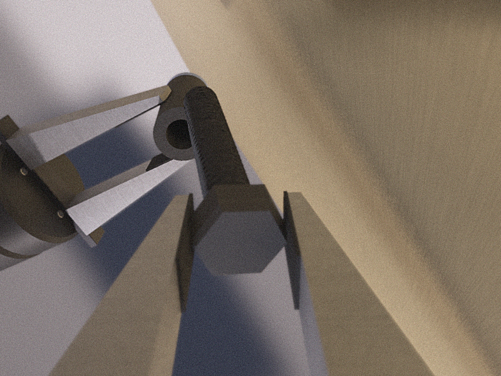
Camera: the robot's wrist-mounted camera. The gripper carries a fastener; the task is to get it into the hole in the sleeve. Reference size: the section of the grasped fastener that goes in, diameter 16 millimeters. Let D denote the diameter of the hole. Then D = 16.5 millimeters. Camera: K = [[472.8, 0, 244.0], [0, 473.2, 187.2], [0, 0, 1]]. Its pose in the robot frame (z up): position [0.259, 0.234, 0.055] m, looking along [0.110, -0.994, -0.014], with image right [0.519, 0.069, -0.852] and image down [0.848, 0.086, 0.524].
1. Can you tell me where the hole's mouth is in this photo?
(181, 134)
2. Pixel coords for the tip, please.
(200, 101)
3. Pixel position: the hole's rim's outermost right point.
(197, 136)
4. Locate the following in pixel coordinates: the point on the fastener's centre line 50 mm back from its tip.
(216, 155)
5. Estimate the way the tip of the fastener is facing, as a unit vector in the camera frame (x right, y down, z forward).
[-0.19, -0.54, 0.82]
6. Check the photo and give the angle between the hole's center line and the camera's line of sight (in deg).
21°
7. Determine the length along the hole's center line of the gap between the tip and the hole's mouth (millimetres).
22.5 mm
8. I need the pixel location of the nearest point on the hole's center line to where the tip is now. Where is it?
(179, 152)
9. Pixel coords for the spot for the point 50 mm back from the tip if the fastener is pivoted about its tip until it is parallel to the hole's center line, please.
(198, 144)
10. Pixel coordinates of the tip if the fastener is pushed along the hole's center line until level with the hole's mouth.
(201, 87)
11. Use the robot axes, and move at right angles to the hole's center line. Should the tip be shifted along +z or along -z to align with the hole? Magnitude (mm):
+z, 20.6 mm
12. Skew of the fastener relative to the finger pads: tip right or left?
left
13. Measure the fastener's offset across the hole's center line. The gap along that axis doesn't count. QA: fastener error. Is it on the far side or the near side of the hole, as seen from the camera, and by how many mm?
Near side, 25.6 mm
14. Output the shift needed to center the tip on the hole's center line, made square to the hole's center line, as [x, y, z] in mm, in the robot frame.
[13.9, -9.4, 20.6]
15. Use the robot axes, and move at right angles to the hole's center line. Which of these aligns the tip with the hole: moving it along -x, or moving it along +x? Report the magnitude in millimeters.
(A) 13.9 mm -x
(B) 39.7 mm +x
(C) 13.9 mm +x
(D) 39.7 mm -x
C
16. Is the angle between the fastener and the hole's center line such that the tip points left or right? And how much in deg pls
left, 8°
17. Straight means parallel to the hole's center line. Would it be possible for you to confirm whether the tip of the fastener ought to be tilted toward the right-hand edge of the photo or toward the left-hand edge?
It ought to be tilted toward the right-hand edge.
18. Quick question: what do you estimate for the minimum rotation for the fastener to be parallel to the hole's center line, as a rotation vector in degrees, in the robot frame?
[3, -3, 8]
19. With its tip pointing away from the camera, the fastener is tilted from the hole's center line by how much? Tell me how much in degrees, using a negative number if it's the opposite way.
-4
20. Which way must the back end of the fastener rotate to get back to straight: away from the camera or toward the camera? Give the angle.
Toward the camera, 4°
